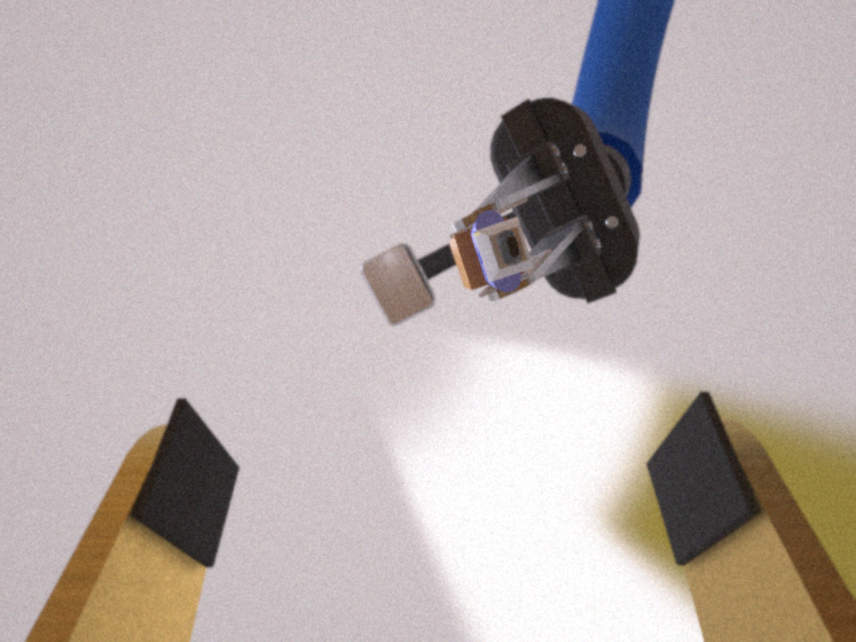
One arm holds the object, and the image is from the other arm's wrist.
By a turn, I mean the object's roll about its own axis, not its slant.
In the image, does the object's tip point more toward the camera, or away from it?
toward
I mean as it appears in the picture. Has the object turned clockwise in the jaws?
yes
